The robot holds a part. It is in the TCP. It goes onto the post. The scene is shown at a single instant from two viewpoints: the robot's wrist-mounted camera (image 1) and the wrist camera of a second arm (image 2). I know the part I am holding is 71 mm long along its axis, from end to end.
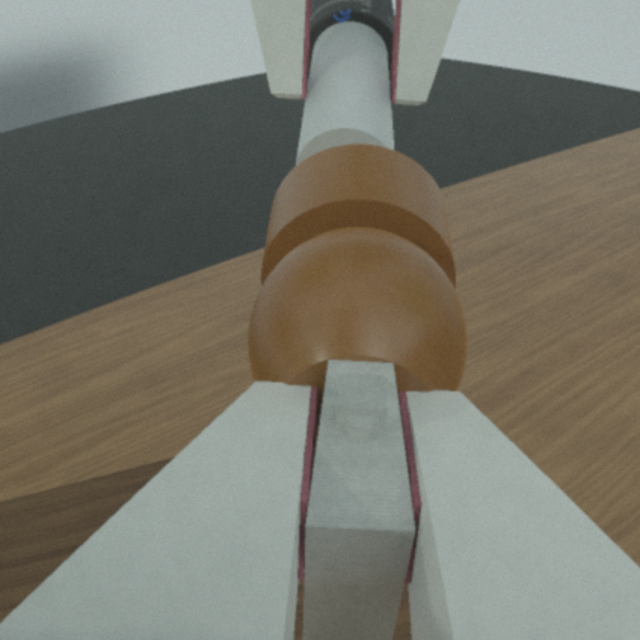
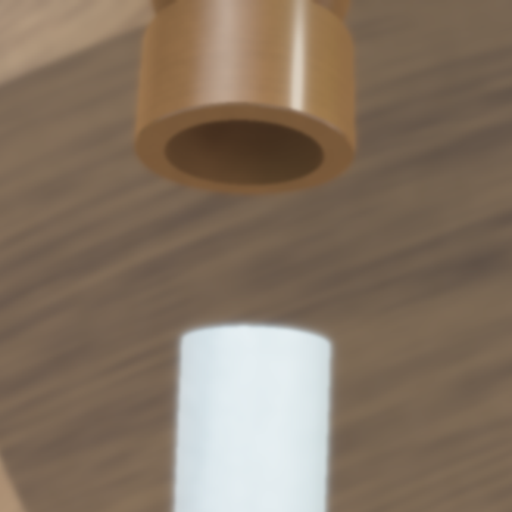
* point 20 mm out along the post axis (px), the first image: [343, 227]
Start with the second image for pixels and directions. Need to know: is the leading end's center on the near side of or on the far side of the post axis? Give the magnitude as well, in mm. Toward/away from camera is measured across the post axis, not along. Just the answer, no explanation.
5 mm to the near side
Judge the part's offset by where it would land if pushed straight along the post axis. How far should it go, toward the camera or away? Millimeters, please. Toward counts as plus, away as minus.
-5 mm
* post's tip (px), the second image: [255, 342]
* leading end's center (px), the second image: [244, 155]
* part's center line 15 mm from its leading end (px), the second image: [247, 62]
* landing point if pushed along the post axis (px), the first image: [359, 152]
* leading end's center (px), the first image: [359, 220]
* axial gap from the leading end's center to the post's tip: 25 mm
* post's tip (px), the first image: [345, 172]
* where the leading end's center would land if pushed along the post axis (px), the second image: [237, 334]
